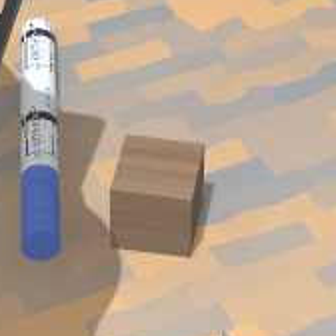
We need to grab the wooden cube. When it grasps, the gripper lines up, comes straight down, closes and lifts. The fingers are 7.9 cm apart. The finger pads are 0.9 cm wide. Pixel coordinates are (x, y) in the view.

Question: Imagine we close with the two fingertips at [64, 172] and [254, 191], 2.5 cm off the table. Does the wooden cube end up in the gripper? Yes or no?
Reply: Yes
